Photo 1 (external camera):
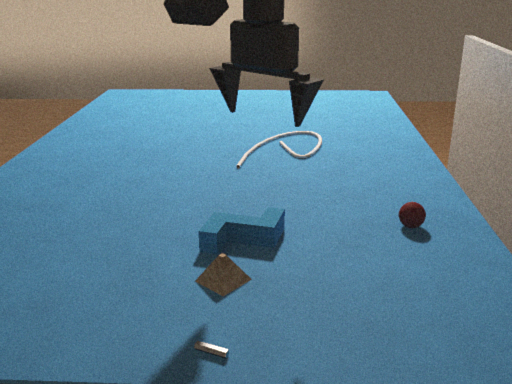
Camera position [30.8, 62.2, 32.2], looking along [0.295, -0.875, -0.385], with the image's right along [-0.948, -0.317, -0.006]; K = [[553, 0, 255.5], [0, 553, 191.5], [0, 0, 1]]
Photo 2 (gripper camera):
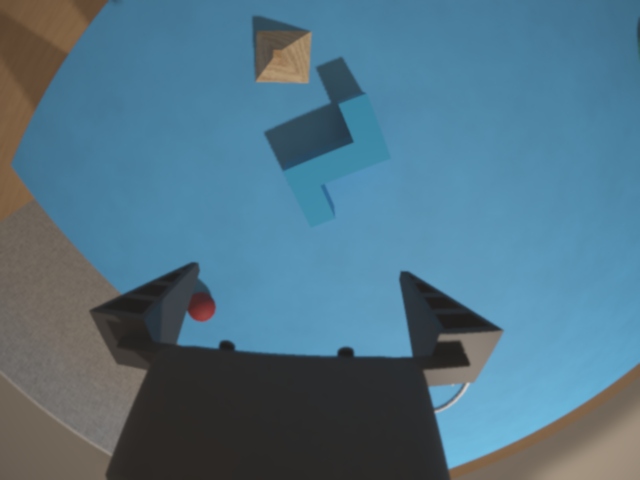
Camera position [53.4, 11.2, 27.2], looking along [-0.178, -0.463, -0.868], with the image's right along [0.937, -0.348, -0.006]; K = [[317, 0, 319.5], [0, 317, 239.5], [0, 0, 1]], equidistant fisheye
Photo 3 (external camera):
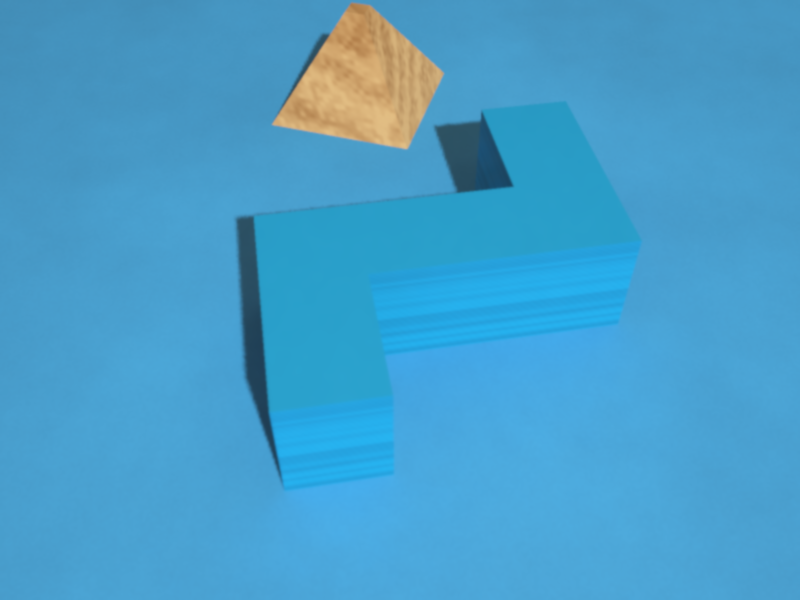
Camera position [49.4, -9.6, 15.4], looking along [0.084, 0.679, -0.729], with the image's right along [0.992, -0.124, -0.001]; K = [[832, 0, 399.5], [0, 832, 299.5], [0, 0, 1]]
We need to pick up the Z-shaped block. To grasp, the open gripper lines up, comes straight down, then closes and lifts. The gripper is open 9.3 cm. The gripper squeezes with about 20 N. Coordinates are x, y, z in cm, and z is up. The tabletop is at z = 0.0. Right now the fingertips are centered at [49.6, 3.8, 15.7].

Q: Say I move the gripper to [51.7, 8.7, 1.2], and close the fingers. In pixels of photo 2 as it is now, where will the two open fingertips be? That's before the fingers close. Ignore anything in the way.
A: [256, 110] and [370, 114]

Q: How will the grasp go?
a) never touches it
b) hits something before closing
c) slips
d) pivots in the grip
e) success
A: b

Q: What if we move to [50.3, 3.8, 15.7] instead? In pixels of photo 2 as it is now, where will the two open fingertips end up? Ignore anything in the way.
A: [213, 262] and [416, 269]

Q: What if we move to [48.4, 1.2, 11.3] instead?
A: [227, 264] and [376, 270]
